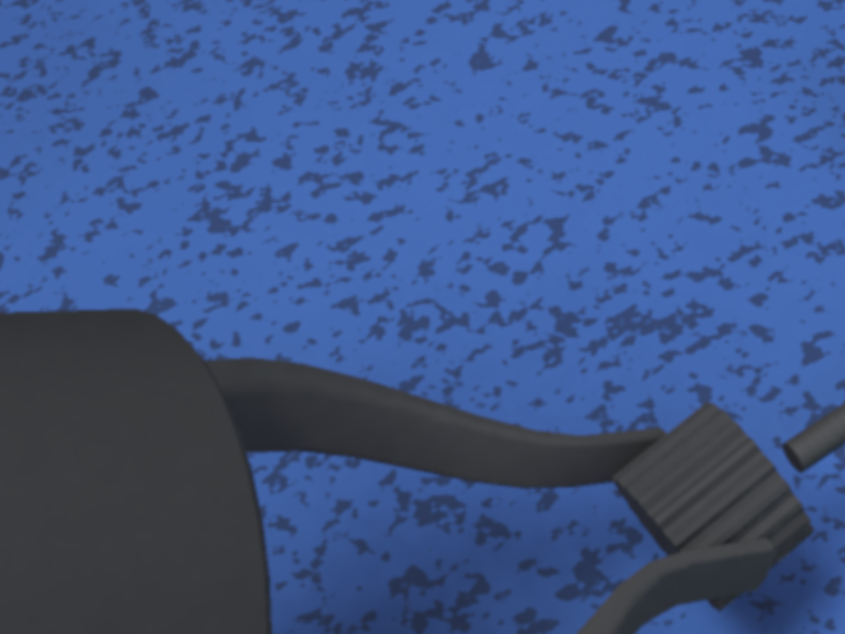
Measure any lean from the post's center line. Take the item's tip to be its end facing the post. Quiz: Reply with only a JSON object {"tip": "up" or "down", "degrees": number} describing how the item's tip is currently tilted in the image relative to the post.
{"tip": "up", "degrees": 6}

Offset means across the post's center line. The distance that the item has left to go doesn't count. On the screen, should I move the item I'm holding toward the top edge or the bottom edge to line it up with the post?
bottom

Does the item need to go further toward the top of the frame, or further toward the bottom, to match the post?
Further toward the bottom

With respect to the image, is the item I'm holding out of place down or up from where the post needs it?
up

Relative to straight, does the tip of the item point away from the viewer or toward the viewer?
toward
